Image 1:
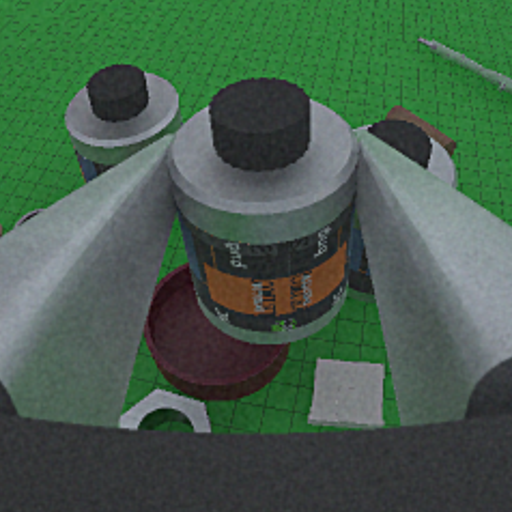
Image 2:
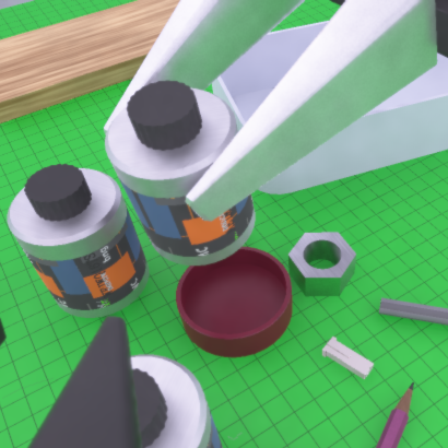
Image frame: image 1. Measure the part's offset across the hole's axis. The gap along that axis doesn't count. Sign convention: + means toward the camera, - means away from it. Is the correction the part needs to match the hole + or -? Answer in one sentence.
The correction is -.
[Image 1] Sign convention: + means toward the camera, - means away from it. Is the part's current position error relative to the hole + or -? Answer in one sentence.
The error is +.
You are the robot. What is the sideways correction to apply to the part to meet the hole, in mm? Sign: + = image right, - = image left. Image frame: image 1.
-21.5 mm
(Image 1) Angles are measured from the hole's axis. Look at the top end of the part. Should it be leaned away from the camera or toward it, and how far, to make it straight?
Toward the camera, 6 degrees
